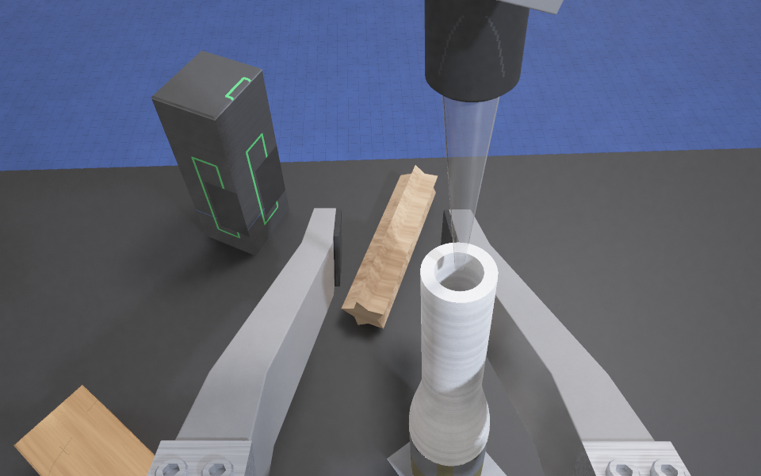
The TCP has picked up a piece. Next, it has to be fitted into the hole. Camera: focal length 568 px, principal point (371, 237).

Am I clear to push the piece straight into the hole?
Yes. It's lined up and straight, so slide it straight in.
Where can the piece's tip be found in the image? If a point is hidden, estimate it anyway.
(459, 267)
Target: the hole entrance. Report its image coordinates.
(458, 271)
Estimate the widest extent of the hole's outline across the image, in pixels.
50 px
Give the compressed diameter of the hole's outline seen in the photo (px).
39 px
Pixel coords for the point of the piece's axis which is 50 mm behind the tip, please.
(472, 65)
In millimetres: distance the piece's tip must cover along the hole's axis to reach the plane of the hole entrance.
1.4 mm
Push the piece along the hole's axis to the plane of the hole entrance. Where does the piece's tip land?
(458, 271)
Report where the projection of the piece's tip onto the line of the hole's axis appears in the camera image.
(459, 267)
